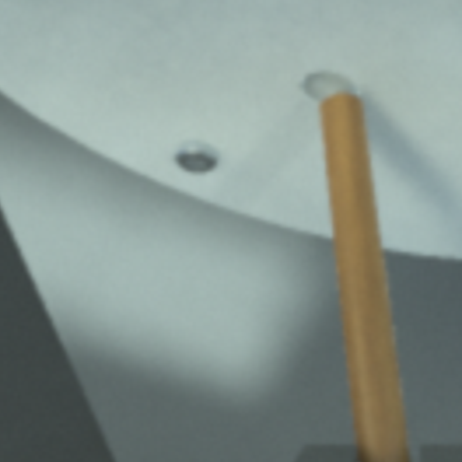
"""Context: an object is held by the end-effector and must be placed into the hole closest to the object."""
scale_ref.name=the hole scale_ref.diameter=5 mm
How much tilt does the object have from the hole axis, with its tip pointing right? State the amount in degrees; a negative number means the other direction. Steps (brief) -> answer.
Tip at (340, 104)
30 mm back along its center line: (378, 416)
If it were straight, that would be at (300, 417)
The difference has a component of 77.3 px right
At about 12.83 px/mm, that's 77.3 / 12.83 = 6.0 mm
Its tail end leans asin(6.0 / 30) = 12° that way, so its tip points left
Final answer: -12
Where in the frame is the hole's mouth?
(328, 89)
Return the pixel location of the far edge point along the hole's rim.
(326, 105)
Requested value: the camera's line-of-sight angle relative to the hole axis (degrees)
54
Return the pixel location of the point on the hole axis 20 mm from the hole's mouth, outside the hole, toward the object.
(302, 284)
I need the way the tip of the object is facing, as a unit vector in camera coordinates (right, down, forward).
[-0.12, -0.83, 0.55]
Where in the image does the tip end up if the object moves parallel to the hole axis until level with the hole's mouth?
(342, 88)
